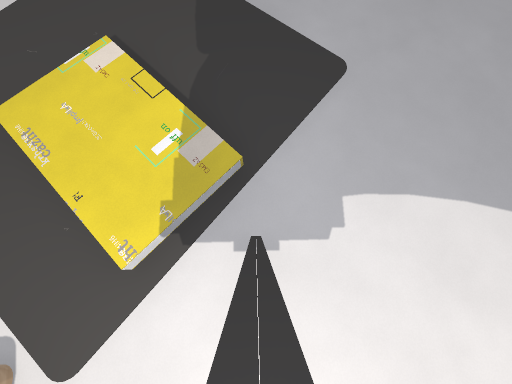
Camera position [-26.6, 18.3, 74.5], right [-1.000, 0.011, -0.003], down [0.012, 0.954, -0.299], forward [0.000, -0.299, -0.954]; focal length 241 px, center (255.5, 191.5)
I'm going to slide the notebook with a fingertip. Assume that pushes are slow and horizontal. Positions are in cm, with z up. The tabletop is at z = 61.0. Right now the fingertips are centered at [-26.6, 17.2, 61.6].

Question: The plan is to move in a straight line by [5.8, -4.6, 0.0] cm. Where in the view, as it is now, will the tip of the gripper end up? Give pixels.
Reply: [155, 167]

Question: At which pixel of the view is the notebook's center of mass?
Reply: [117, 138]

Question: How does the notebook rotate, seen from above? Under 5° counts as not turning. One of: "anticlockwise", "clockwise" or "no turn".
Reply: no turn

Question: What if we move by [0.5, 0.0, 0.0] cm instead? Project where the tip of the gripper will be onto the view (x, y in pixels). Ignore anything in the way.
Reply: [247, 246]
